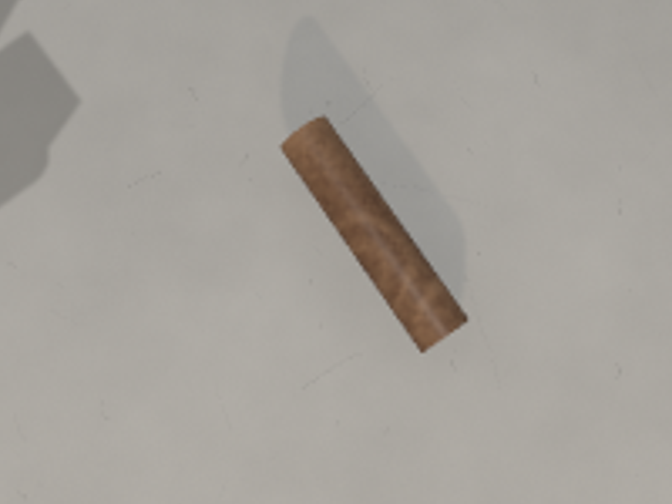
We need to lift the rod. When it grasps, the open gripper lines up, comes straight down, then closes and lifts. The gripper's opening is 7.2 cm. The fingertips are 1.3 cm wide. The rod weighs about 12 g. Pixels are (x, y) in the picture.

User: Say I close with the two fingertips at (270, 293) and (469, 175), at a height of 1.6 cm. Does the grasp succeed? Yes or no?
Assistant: No
